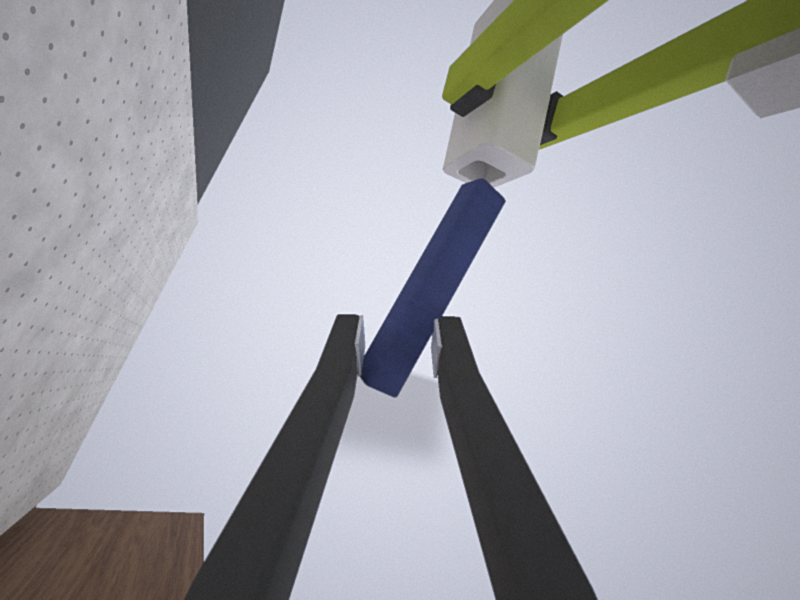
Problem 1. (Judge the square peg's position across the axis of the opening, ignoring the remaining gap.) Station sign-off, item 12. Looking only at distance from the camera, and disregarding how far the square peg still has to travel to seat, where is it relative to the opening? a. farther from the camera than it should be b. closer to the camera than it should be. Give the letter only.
b
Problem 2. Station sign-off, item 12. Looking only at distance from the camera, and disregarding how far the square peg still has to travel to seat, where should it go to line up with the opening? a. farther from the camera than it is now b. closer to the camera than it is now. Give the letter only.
a
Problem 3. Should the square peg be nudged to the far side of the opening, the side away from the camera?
Yes
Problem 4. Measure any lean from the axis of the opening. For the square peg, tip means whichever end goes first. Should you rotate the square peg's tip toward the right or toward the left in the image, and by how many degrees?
Toward the left, 16°
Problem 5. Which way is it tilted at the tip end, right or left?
right
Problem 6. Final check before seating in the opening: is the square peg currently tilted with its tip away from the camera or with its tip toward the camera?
It is tilted with its tip 6° away from the camera.
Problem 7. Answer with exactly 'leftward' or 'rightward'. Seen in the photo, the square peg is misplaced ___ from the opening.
rightward
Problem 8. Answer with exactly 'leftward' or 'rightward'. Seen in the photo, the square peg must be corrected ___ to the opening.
leftward
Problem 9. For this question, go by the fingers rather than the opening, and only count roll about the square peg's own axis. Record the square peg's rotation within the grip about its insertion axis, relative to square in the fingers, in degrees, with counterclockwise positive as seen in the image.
-27°
